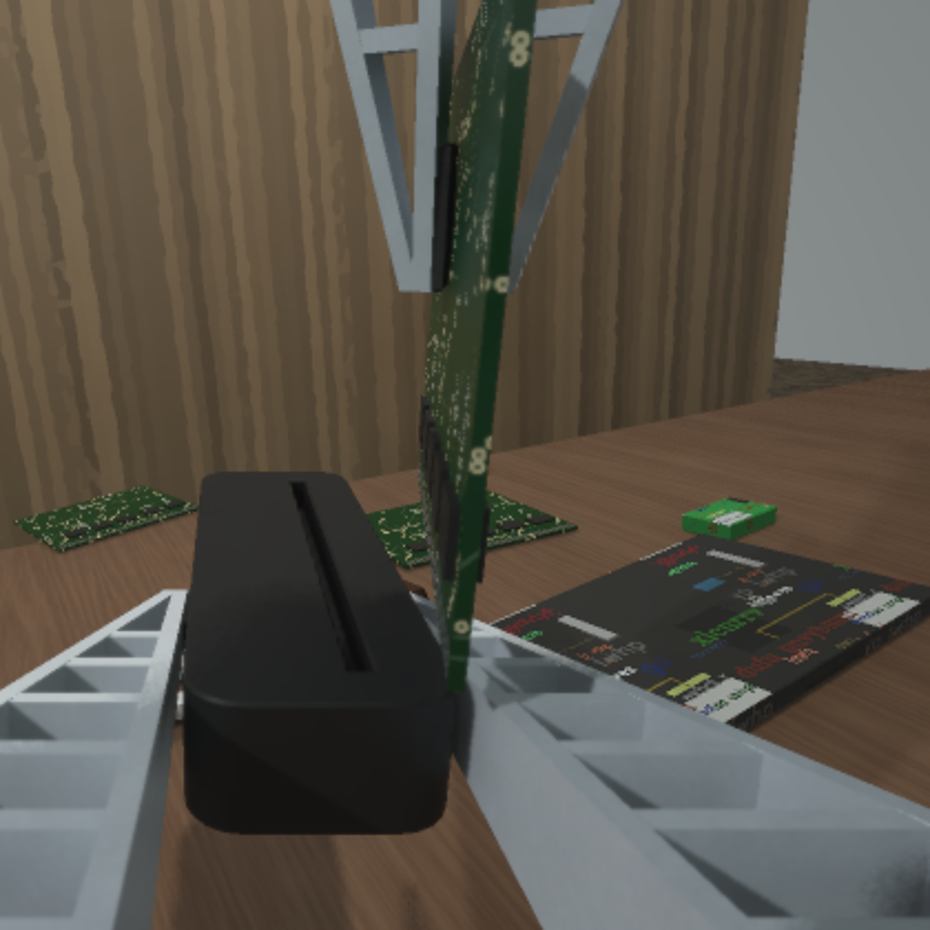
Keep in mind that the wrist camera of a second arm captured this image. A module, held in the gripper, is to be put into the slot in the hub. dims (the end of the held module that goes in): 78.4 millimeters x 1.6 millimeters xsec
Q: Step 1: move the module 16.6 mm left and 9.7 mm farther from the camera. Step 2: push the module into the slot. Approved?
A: Not yet. Turn the module 11 degrees counterclockwise, as seen from its rear end. Then make that move, and slide it straight in.
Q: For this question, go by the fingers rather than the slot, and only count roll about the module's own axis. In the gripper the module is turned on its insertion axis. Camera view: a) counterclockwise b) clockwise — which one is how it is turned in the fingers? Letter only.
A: a
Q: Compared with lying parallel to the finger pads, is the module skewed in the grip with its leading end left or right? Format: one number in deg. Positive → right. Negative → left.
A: +1
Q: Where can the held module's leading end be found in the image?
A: x=433, y=550
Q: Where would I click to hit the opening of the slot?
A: x=319, y=545
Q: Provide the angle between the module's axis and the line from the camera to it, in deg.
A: 70 degrees
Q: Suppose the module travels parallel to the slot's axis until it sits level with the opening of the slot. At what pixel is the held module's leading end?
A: x=431, y=577
